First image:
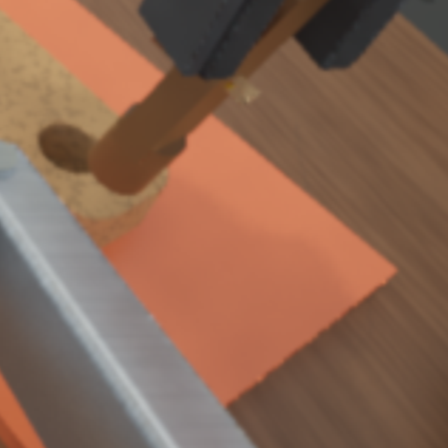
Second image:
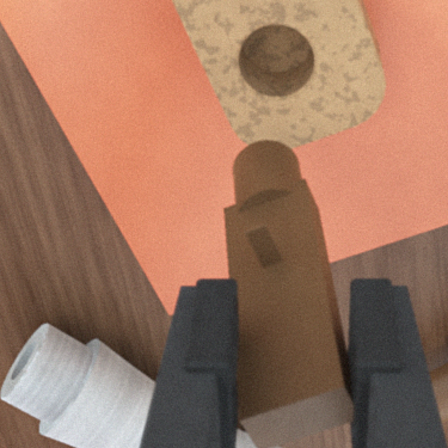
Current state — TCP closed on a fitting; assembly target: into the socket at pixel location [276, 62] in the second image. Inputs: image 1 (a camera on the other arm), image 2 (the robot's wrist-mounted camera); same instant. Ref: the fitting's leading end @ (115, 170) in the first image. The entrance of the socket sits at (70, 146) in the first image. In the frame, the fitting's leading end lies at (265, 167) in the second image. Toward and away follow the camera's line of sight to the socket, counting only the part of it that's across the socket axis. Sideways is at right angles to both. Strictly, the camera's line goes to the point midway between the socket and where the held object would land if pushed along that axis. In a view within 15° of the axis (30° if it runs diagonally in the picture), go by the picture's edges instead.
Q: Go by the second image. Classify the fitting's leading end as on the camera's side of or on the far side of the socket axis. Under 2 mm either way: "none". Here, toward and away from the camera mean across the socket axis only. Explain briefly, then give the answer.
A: The second image: tip at (265, 167), socket at (276, 62)
The first image: tip at (115, 170), socket at (70, 146)
Let g be the gap along the axis, d the offset away from the second image's camera, and s the offset to the right in the second image
s ≈ -1.1 mm
In the second image it looks 19.0 mm out along the axis: 0.37 g + 0.93 d + 0.01 s = 19.0
In the first image it looks 0.1 mm out along the axis: 0.7 g - 0.53 d + 0.48 s = 0.1
Solving: g = 12.6 mm, d = 15.4 mm
Answer: far side

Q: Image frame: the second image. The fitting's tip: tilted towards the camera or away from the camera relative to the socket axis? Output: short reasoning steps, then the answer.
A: Tip at (265, 167)
50 mm back along its center line: (291, 355)
If it were straight, that would be at (257, 328)
The difference has a component of 27.4 px away from the camera
At about 5.43 px/mm, that's 27.4 / 5.43 = 5.0 mm
Its rear end leans asin(5.0 / 50) = 6° that way, so its tip points towards the camera
Answer: towards

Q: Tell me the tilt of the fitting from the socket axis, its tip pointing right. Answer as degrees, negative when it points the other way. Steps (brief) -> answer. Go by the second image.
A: Tip at (265, 167)
50 mm back along its center line: (291, 355)
If it were straight, that would be at (257, 328)
The difference has a component of 35.6 px right
At about 6.83 px/mm, that's 35.6 / 6.83 = 5.2 mm
Its rear end leans asin(5.2 / 50) = 6° that way, so its tip points left
Answer: -6
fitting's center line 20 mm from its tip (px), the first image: (167, 117)
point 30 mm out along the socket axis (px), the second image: (273, 132)
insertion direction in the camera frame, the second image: [0.00, -0.58, 0.82]
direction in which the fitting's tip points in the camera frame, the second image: [-0.10, -0.66, 0.75]
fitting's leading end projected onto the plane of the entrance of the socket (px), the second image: (267, 137)
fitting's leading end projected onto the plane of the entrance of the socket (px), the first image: (94, 204)

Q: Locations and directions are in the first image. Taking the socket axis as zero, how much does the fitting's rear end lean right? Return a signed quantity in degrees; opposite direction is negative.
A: 8

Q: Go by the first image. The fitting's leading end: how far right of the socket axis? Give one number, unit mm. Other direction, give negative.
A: 9.9
